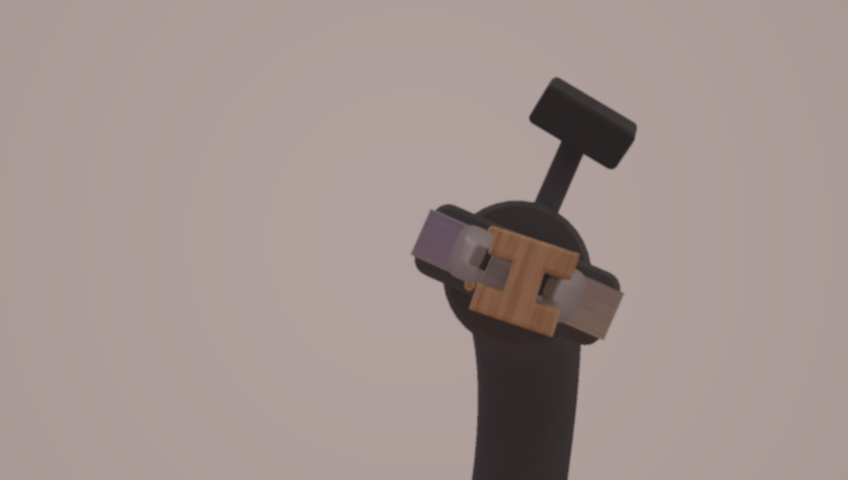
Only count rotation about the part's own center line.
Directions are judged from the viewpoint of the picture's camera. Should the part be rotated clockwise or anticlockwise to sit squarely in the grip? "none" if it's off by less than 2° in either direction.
clockwise
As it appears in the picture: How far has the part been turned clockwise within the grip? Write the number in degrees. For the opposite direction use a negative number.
-5
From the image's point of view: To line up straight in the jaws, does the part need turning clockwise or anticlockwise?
clockwise
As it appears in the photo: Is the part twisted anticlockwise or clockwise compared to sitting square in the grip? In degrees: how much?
anticlockwise, 5°
